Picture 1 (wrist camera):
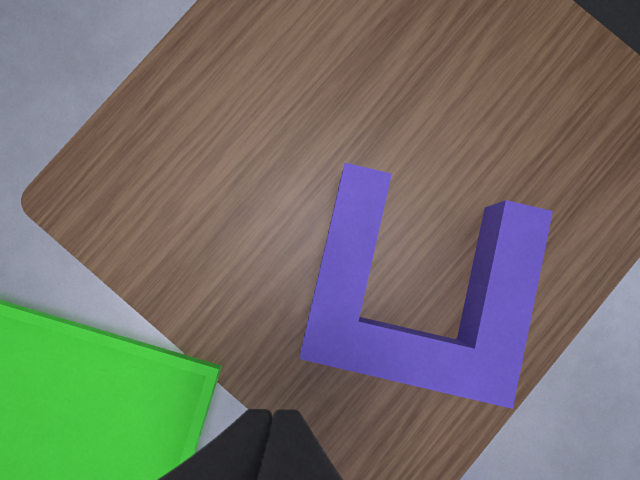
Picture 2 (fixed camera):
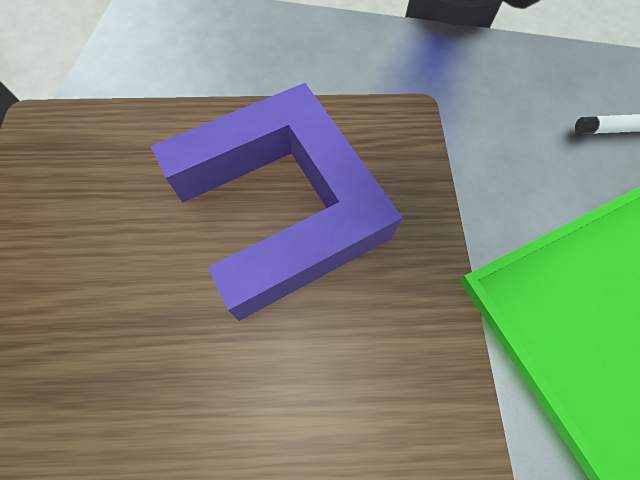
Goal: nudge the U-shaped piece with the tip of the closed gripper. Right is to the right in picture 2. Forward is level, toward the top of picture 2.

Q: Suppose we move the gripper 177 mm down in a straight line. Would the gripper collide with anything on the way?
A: Yes.
